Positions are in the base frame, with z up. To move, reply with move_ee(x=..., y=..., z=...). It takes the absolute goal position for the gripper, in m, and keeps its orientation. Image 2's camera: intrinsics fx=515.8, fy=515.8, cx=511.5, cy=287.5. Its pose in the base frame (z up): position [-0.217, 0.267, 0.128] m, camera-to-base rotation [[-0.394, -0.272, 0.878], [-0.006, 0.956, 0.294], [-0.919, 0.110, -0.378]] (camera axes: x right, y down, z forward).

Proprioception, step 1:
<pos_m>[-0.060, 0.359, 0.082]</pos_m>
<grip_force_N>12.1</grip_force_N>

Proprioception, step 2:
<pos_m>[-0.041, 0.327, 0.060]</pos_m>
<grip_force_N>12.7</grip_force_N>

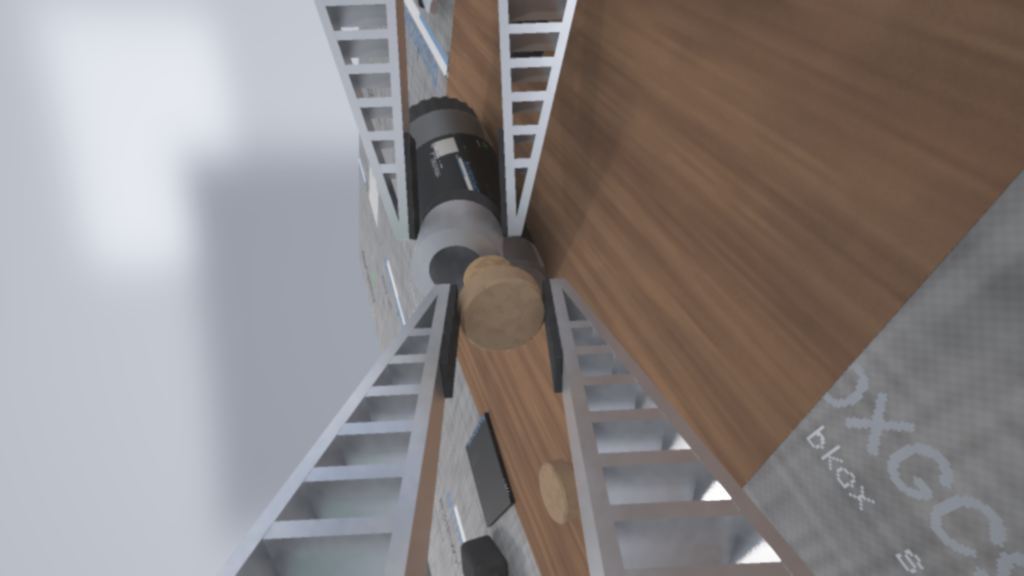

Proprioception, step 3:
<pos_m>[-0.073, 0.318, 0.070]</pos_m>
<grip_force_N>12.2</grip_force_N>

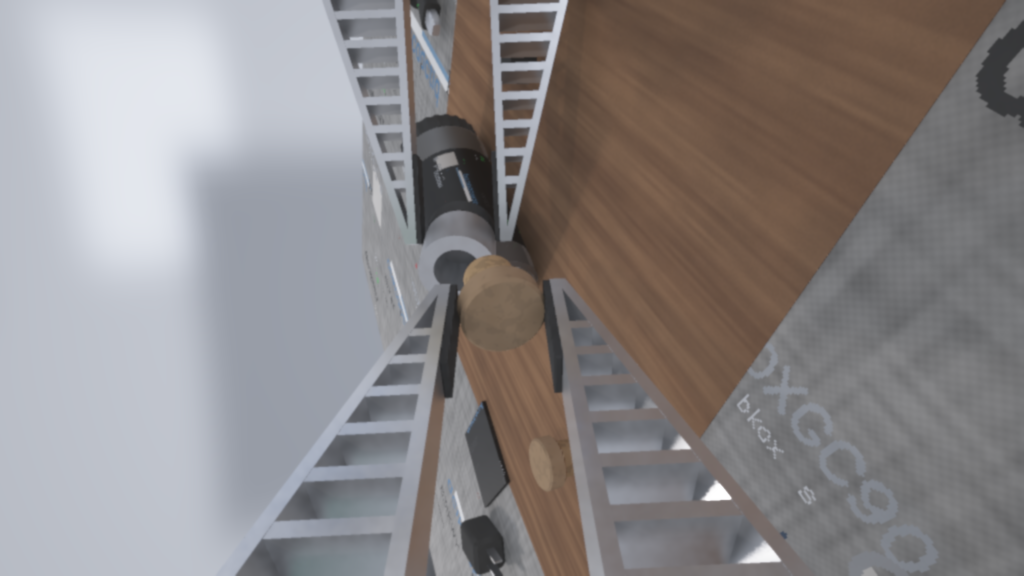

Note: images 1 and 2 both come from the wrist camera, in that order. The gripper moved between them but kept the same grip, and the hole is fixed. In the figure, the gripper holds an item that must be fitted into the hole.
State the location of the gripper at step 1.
[-0.060, 0.359, 0.082]
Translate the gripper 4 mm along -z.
move_ee(x=-0.073, y=0.318, z=0.066)
